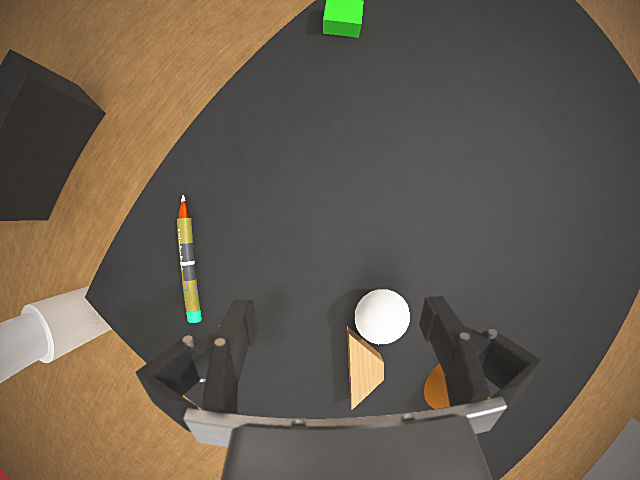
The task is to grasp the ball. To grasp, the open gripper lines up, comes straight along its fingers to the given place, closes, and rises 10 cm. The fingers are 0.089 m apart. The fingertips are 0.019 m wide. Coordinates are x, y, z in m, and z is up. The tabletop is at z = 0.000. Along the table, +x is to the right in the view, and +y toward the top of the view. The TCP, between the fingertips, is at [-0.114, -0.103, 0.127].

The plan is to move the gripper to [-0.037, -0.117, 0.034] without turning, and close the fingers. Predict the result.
A finger hits the ball on the way in.

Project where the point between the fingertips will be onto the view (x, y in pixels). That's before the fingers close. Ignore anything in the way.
[421, 294]

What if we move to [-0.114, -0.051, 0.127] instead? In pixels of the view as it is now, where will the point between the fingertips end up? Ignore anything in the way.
[340, 215]

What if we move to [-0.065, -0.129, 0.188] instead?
[472, 414]
